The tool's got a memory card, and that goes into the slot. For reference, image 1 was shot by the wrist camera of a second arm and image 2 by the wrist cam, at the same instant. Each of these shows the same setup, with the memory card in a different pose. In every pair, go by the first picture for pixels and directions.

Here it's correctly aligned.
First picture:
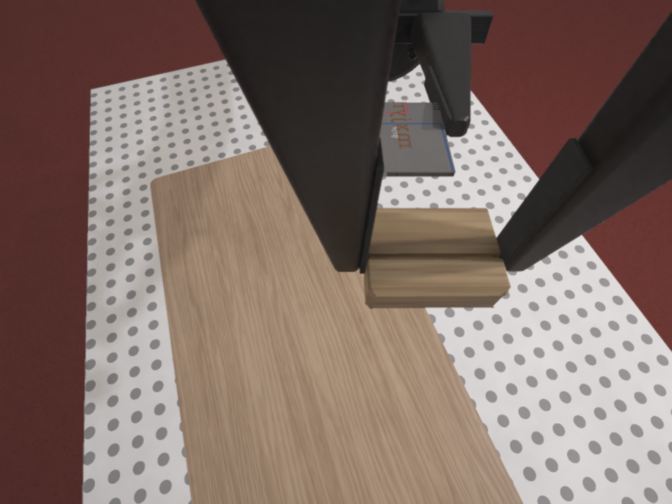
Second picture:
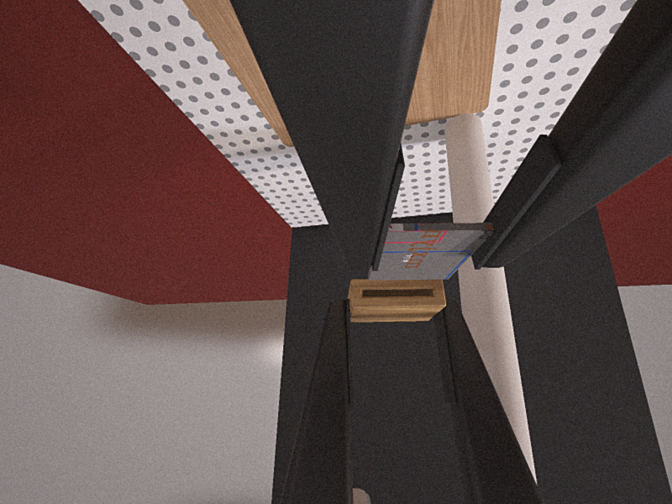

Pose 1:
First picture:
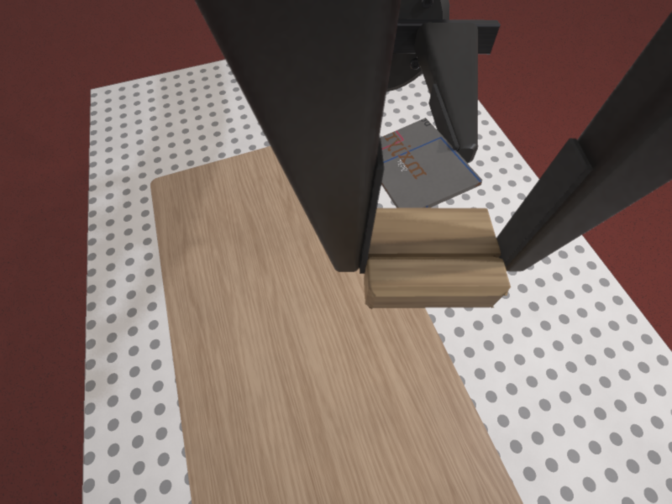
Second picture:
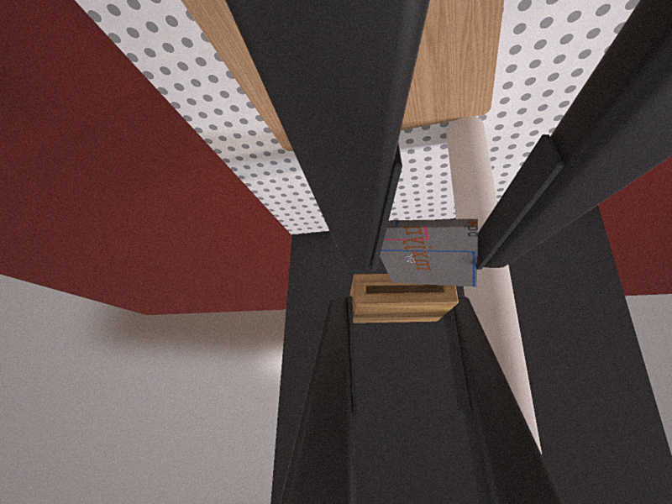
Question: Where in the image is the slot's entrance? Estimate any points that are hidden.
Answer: (421, 218)
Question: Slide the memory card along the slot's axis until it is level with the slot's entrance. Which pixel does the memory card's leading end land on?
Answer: (447, 218)

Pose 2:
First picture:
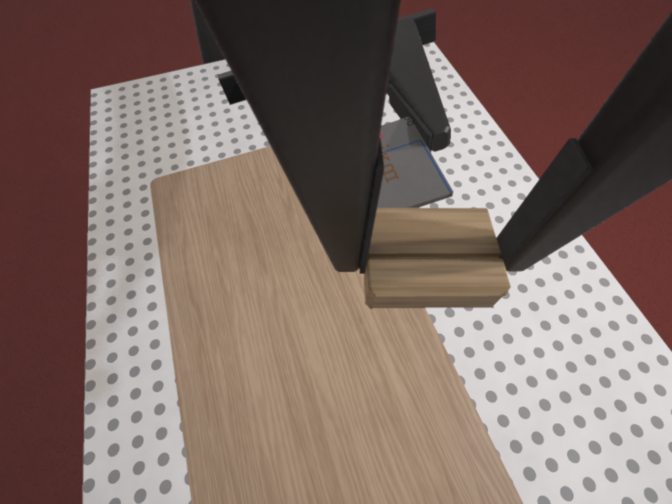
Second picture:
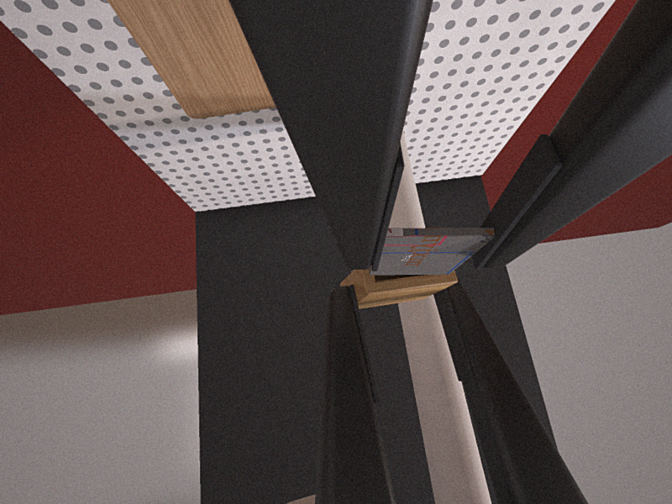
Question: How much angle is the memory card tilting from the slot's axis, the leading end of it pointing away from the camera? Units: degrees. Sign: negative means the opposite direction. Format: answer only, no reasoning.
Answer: +5
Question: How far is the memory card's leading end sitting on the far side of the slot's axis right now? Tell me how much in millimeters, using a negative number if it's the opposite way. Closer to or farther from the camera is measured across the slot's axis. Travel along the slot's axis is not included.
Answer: -1.2
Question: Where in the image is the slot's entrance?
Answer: (421, 218)
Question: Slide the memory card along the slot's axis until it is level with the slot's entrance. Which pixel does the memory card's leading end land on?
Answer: (412, 217)

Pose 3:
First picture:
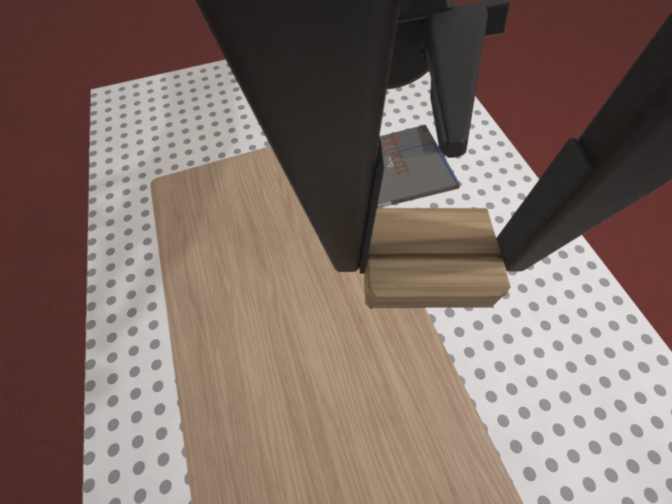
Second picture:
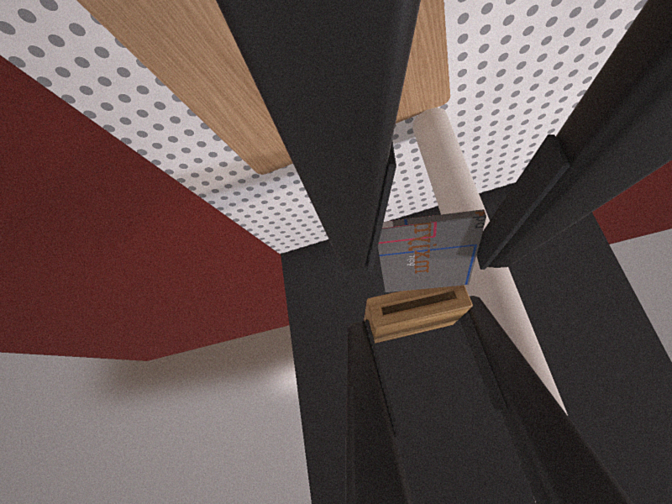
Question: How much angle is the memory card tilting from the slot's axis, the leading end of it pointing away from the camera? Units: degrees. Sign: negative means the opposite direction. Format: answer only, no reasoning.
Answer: -6
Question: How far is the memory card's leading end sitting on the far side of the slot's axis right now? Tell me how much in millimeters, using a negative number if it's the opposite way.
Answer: +2.1
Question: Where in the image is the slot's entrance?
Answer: (421, 218)
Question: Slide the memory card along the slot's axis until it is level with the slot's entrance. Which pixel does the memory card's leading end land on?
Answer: (422, 223)

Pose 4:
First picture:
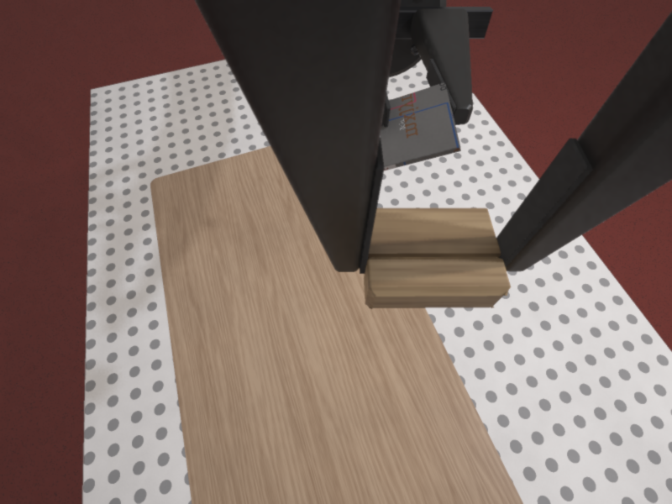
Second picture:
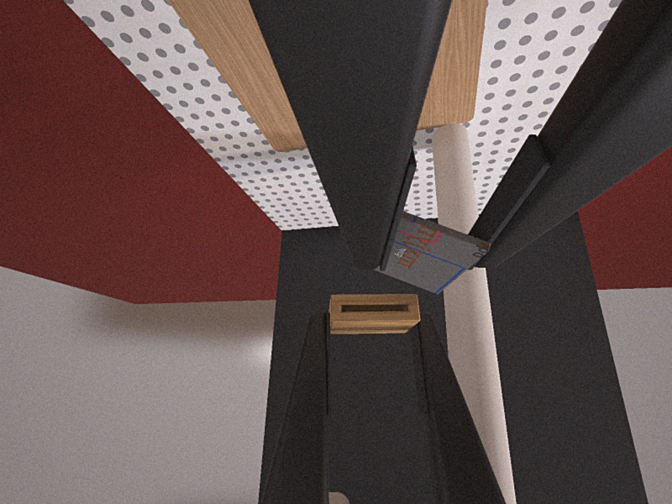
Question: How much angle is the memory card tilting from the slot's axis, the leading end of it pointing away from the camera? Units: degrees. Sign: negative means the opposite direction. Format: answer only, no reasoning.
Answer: -1
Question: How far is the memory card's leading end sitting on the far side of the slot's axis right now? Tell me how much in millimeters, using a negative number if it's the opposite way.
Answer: +4.0
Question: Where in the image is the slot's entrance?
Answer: (421, 218)
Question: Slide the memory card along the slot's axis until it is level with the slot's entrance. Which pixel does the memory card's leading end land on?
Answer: (433, 225)

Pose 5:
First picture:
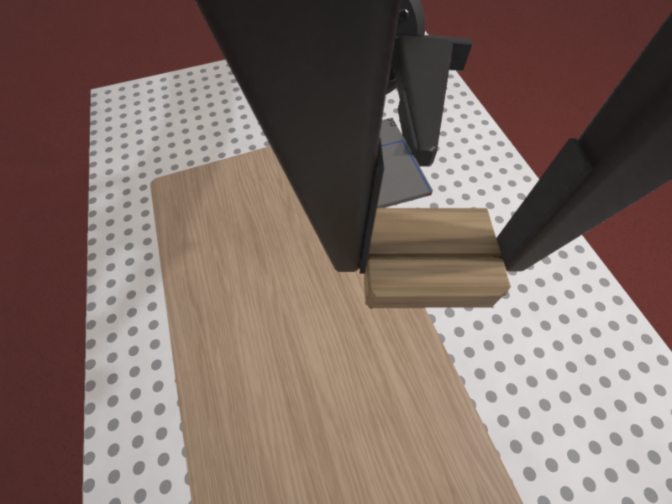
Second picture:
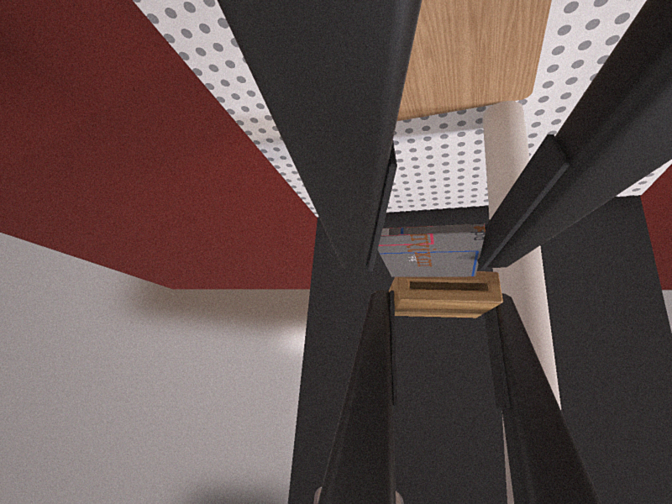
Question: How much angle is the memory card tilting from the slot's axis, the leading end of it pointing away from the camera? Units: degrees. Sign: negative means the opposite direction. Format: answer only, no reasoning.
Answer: +6
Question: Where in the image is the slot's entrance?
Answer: (421, 218)
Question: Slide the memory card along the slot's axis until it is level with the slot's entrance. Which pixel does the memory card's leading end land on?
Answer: (395, 222)
